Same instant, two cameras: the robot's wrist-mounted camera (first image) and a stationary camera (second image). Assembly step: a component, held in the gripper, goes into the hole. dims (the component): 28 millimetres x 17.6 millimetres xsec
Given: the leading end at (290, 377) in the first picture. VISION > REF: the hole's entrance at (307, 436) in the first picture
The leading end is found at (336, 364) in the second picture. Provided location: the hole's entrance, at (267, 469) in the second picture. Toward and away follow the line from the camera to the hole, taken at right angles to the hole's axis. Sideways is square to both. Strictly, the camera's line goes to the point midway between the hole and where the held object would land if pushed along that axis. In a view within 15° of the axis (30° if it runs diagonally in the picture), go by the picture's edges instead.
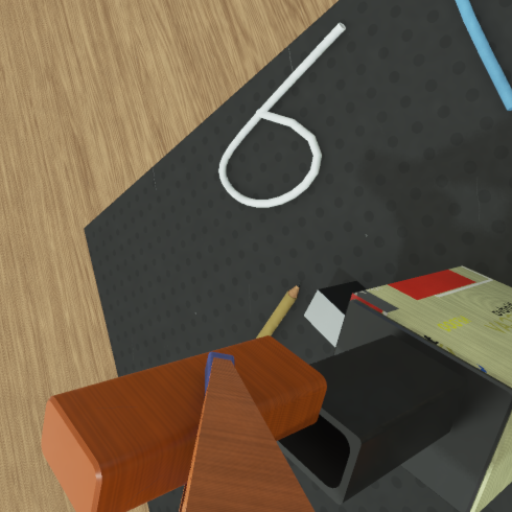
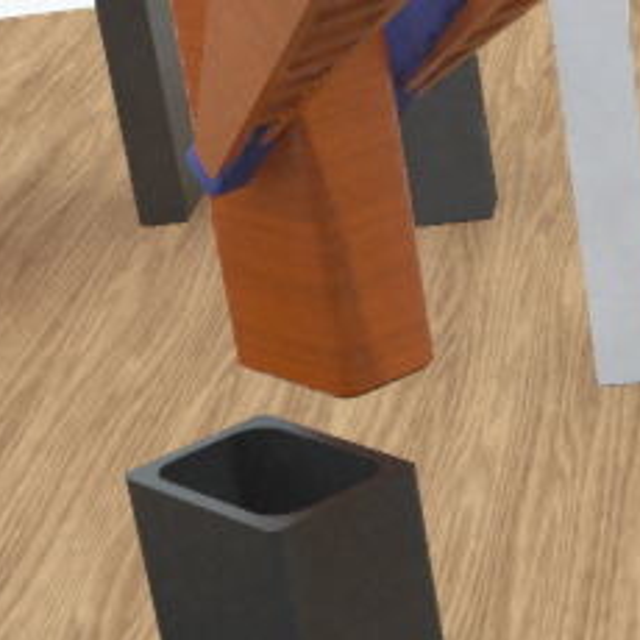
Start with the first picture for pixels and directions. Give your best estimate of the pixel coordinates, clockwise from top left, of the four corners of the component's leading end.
(267, 334), (328, 380), (314, 423), (257, 374)
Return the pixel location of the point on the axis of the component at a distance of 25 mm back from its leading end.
(233, 398)
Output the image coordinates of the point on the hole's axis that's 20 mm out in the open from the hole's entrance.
(265, 457)
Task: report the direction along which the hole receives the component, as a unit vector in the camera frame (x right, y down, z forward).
[0.76, -0.03, 0.64]
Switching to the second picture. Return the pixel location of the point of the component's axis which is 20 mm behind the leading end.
(312, 229)
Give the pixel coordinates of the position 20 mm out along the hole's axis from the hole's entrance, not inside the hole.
(241, 333)
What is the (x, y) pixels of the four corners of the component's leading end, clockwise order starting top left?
(237, 365), (324, 330), (436, 363), (348, 401)
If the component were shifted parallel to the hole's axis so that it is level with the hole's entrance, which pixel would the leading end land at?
(343, 409)
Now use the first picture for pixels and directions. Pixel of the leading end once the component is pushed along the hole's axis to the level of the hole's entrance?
(304, 372)
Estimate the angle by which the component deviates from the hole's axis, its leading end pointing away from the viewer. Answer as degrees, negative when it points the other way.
0
